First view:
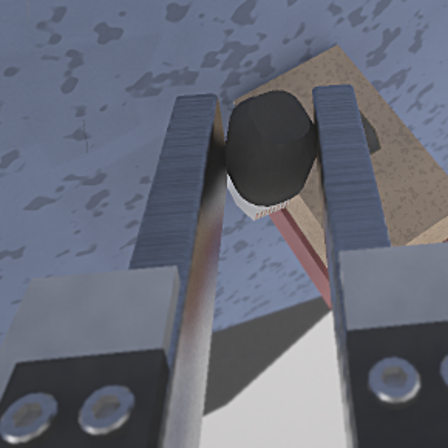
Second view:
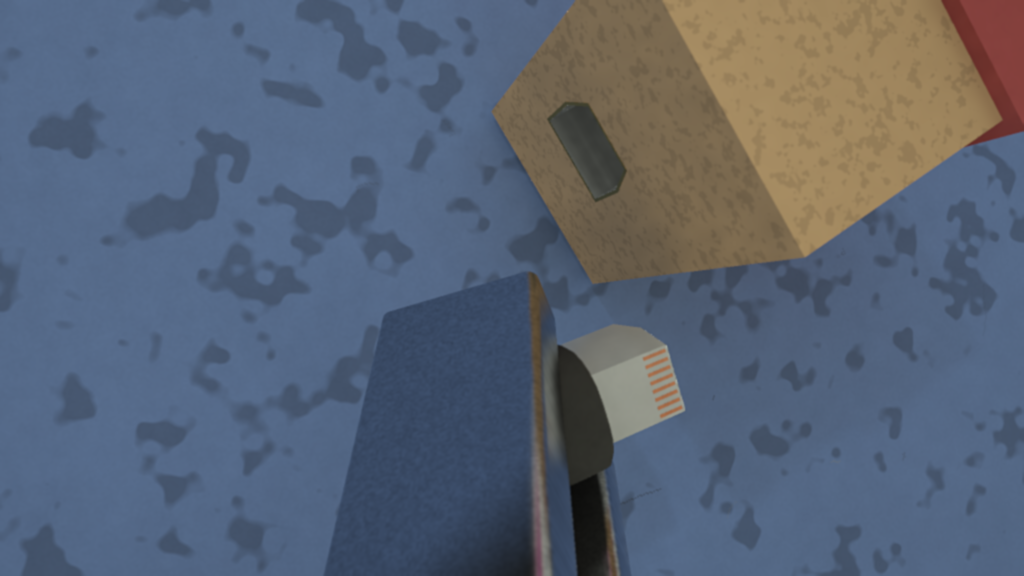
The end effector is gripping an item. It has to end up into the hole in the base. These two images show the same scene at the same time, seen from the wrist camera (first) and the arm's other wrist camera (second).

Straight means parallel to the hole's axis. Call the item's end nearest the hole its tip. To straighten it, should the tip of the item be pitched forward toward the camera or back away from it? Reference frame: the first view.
The tip should be pitched back away from the camera.

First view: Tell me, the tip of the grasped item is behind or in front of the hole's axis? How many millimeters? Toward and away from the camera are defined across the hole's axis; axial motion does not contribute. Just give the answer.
in front, 18.9 mm

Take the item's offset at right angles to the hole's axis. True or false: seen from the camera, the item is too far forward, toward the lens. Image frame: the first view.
True

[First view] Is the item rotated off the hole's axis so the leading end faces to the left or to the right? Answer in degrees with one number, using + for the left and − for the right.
13

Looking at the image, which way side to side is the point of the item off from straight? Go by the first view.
Left

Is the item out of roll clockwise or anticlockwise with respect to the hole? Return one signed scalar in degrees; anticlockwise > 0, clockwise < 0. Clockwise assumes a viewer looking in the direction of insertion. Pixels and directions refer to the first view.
-5

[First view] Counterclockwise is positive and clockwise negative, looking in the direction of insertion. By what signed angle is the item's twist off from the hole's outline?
-5°
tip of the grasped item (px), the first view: (258, 190)
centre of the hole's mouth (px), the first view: (350, 137)
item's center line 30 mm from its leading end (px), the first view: (276, 127)
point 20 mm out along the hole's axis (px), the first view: (353, 101)
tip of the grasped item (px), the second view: (650, 370)
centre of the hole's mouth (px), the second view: (588, 149)
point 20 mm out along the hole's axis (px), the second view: (474, 217)
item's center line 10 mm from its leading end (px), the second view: (589, 396)
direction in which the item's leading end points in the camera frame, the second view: [0.90, -0.32, 0.30]
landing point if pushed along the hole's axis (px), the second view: (706, 332)
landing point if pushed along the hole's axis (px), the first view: (261, 205)

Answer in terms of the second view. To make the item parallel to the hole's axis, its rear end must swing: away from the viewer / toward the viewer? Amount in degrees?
away, 6 degrees

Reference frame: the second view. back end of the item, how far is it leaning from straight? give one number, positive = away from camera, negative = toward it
-6°
